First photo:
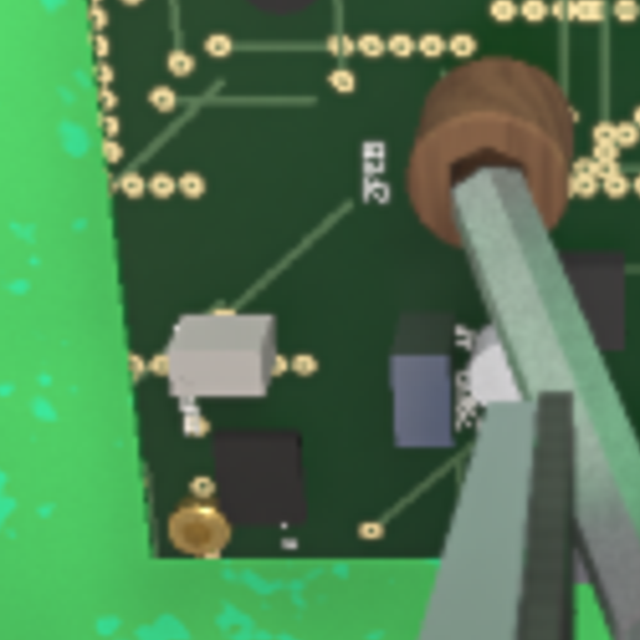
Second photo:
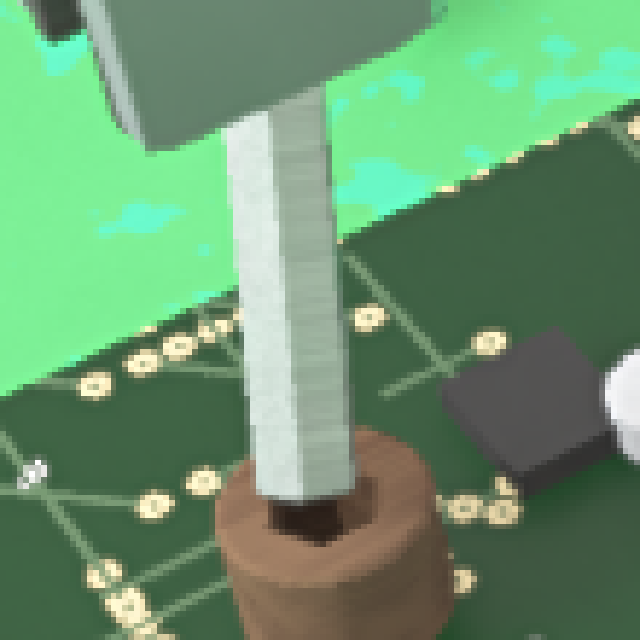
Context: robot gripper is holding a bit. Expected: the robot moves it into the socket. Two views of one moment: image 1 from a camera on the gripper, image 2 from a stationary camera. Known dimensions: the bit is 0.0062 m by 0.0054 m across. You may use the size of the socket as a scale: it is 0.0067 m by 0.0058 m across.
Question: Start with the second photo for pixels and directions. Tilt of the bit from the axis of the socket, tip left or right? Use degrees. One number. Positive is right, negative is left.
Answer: -9

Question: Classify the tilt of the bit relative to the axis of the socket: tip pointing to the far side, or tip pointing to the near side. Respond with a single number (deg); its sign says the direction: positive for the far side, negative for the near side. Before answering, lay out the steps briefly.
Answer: If it were straight, the bit would be seen about 46° from end-on
It's seen about 73° from end-on
Its tail end leans 73 - 46 = 27° to the far side, so its tip points to the near side
Final answer: -27

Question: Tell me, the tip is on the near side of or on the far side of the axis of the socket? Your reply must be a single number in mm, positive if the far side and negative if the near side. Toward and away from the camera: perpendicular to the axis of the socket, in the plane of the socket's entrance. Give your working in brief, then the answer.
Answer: The second photo: tip at (308, 489), socket at (323, 500)
The first photo: tip at (484, 189), socket at (488, 186)
Let g be the gap along the axis, d the offset away from the second photo's camera, and s the offset to the right in the second photo
s ≈ -0.7 mm
In the second photo it looks 0.8 mm out along the axis: 0.71 g + 0.7 d = 0.8
In the first photo it looks -0.2 mm across the axis (right is positive): 0.99 d - 0.14 s = -0.2
Solving: g = 1.4 mm, d = -0.3 mm
Final answer: -0.3

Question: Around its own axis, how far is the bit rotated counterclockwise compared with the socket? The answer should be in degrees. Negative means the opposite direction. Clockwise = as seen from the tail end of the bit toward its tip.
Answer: 0

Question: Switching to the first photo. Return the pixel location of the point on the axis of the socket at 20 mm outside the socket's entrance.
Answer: (457, 372)

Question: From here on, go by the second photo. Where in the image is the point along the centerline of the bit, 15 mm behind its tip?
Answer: (286, 233)

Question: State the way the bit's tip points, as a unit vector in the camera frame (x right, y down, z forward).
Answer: [0.02, 0.95, 0.32]

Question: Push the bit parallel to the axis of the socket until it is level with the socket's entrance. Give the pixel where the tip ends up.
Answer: (313, 506)

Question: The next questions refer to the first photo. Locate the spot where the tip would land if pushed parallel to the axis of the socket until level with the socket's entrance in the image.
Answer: (486, 178)
